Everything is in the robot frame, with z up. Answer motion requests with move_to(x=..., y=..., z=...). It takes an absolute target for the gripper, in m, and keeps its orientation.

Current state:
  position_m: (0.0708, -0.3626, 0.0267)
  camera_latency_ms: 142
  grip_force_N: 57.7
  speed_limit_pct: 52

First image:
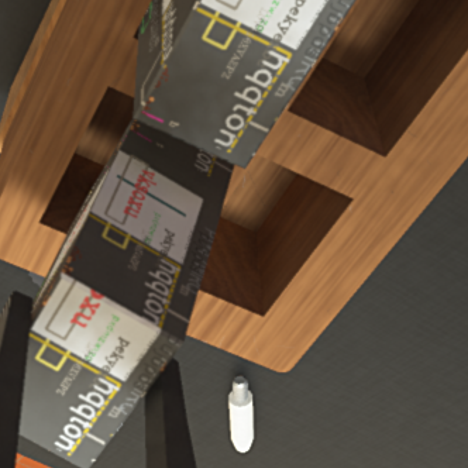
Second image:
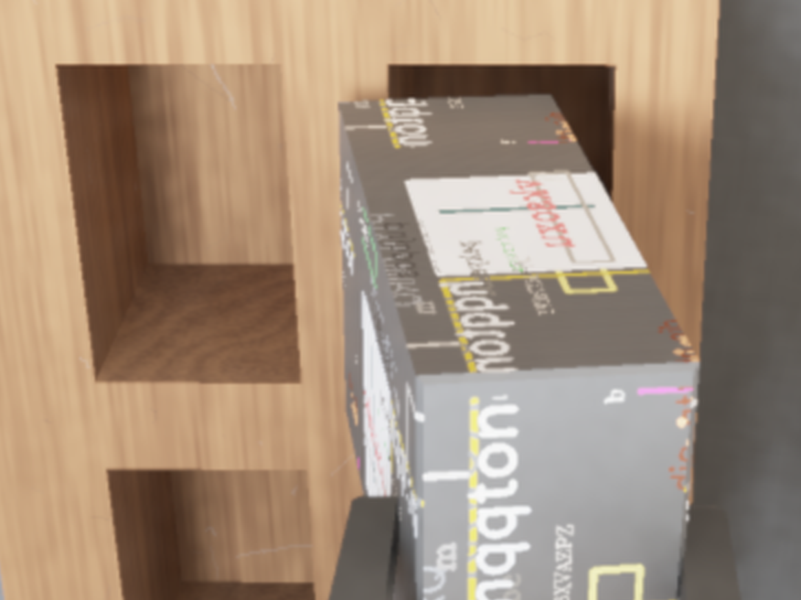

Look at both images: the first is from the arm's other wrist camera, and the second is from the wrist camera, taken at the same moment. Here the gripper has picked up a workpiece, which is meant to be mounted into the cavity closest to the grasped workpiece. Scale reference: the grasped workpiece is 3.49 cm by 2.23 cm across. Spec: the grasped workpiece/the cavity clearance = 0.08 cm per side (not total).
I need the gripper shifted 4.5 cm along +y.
move_to(x=0.0708, y=-0.3176, z=0.0267)
